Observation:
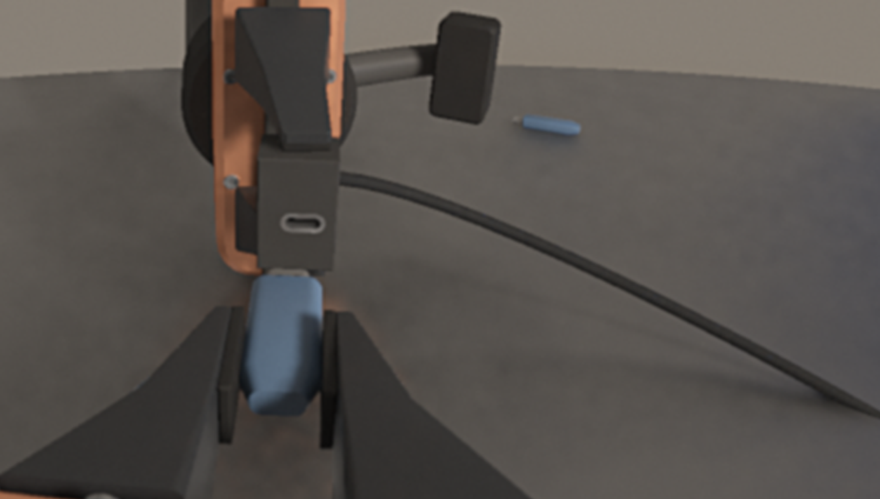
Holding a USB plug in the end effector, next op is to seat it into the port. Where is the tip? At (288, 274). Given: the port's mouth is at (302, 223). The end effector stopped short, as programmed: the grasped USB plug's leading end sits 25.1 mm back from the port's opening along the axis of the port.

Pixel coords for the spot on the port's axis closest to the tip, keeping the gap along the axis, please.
(300, 275)
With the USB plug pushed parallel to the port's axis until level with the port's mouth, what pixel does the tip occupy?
(291, 222)
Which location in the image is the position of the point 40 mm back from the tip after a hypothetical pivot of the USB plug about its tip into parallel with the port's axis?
(279, 393)
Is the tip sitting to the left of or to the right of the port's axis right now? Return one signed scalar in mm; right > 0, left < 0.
-2.6
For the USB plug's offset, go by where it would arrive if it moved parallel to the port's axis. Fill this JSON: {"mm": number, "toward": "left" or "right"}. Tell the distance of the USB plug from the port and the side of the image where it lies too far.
{"mm": 2.6, "toward": "left"}
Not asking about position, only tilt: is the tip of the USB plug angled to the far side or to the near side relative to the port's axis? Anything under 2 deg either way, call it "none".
none
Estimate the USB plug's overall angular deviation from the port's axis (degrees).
0 deg
